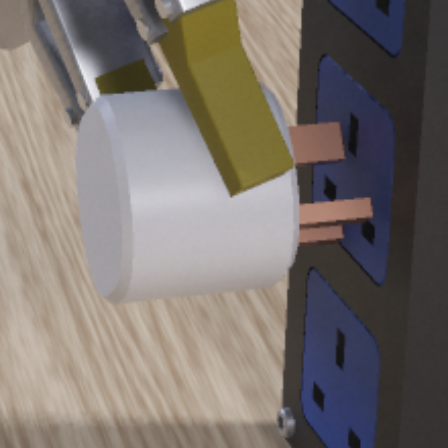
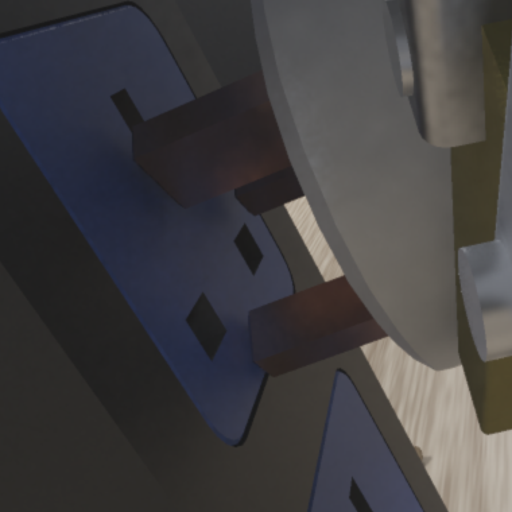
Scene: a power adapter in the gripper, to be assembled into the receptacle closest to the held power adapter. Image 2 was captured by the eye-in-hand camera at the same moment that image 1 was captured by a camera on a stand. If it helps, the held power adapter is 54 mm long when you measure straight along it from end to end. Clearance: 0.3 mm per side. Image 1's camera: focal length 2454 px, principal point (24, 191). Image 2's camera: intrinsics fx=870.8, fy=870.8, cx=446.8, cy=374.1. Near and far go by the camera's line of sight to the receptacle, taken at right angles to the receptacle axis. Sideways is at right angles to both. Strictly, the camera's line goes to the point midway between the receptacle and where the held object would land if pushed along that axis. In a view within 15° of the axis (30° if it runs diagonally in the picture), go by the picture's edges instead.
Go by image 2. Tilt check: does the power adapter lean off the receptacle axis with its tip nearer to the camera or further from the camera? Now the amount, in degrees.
2° further
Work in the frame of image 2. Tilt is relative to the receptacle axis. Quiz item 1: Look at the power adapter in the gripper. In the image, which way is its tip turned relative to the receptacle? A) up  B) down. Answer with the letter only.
A
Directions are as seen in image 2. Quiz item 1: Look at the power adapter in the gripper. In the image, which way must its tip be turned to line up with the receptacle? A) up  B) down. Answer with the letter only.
B
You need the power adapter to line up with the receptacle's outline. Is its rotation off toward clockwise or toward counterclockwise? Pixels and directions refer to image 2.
It's off toward counterclockwise.
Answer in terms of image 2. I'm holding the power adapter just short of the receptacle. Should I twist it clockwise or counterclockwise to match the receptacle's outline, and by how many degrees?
Clockwise, 35 degrees.
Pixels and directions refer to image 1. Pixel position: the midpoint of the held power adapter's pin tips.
(347, 176)
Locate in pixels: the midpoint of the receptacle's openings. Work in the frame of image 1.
(351, 168)
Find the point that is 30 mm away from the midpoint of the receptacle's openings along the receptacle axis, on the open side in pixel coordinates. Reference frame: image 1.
(214, 180)
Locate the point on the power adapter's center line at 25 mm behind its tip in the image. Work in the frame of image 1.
(231, 188)
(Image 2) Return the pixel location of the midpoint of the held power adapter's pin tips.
(200, 214)
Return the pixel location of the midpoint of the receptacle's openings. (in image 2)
(182, 202)
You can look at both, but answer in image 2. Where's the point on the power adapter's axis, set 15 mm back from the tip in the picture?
(332, 161)
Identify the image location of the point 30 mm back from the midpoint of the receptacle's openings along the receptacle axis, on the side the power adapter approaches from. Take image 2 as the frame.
(455, 78)
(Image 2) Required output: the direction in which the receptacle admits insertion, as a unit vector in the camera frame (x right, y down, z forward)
[-0.92, 0.36, 0.17]
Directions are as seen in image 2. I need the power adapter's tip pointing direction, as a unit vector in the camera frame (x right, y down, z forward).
[-0.93, 0.32, 0.20]
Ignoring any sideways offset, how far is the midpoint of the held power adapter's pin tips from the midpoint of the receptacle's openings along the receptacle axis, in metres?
0.001 m
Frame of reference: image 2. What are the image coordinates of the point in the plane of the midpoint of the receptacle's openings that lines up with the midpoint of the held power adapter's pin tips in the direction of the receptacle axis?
(192, 218)
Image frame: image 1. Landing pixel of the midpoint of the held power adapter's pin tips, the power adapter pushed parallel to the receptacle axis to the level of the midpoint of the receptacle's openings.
(351, 176)
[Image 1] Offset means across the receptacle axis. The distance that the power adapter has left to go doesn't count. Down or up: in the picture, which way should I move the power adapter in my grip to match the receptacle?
up
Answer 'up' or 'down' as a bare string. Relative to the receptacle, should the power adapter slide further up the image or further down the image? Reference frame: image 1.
up
